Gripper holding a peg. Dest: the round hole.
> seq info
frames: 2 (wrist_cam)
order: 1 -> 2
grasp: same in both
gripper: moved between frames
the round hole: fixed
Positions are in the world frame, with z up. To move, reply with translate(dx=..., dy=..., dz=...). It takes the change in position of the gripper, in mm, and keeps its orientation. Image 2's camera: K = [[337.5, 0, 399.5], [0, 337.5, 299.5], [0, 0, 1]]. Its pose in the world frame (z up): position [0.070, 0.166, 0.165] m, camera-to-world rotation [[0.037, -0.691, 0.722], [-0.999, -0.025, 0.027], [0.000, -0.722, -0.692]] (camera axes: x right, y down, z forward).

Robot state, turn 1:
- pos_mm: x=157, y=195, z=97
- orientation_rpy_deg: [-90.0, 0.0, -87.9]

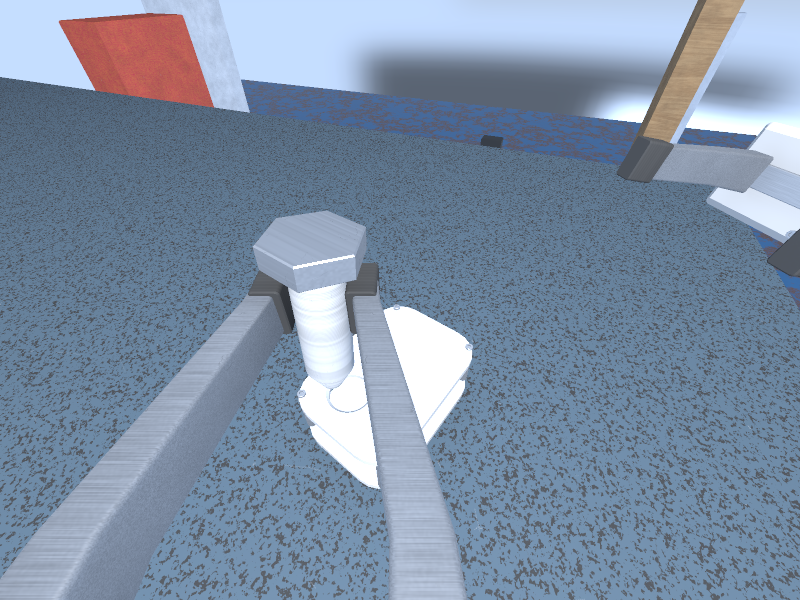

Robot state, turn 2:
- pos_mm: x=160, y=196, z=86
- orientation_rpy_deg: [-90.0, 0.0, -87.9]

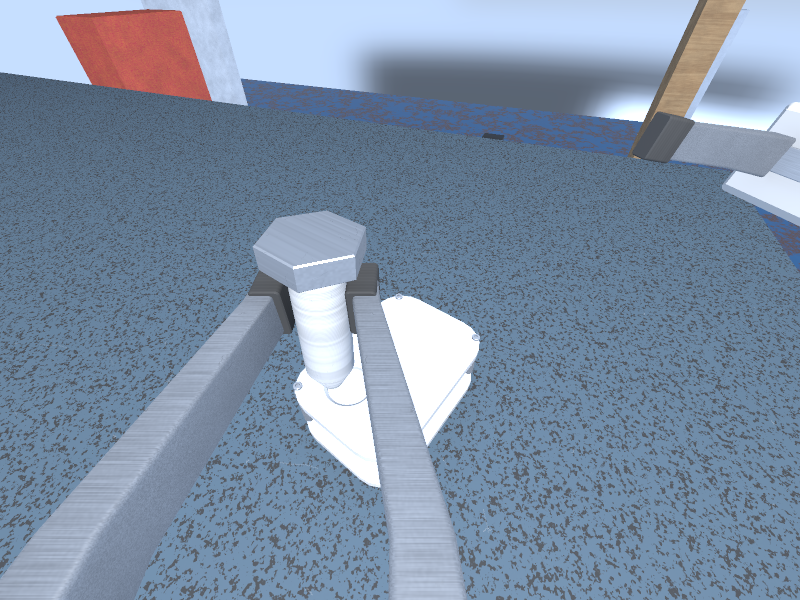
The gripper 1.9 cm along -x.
translate(dx=-19, dy=0, dz=0)

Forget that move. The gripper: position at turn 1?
x=157, y=195, z=97
